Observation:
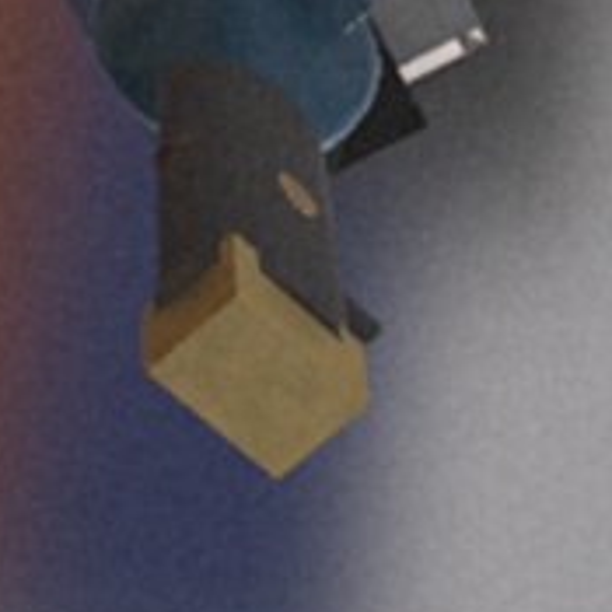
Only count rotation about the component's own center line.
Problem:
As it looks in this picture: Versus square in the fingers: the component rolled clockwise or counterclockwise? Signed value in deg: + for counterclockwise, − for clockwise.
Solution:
16
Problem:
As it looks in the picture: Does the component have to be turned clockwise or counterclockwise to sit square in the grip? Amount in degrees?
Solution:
clockwise, 16°
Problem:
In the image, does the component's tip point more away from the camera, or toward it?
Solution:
toward
